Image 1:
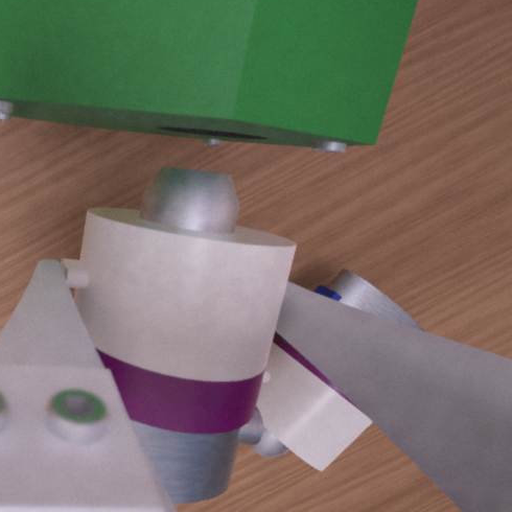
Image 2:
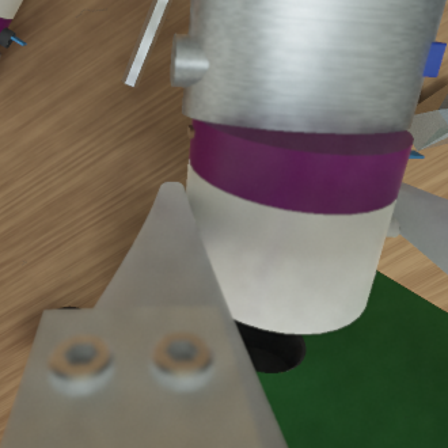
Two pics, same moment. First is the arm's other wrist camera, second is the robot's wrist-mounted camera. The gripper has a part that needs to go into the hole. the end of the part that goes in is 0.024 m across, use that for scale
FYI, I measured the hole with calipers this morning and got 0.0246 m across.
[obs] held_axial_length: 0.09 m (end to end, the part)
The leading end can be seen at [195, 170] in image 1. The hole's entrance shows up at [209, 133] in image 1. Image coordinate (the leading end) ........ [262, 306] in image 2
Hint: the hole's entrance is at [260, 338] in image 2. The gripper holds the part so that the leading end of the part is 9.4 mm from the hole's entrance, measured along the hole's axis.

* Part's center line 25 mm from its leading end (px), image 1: [177, 264]
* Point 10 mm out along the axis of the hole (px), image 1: [201, 174]
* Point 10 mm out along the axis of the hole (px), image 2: [263, 310]
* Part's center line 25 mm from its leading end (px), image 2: [276, 233]
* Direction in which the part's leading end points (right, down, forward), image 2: [-0.07, 0.93, 0.36]
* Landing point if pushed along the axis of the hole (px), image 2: [259, 332]
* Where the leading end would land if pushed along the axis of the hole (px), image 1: [203, 132]
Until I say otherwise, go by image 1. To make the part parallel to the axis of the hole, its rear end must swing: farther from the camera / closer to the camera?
Farther
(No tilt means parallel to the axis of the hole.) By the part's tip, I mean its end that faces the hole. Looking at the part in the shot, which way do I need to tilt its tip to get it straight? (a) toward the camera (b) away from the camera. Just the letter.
a
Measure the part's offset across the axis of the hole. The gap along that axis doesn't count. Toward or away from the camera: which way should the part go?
Toward the camera
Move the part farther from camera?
No
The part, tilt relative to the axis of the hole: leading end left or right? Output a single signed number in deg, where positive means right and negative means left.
0
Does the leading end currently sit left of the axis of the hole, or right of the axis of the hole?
Left
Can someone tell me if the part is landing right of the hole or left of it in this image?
It's landing left of it.
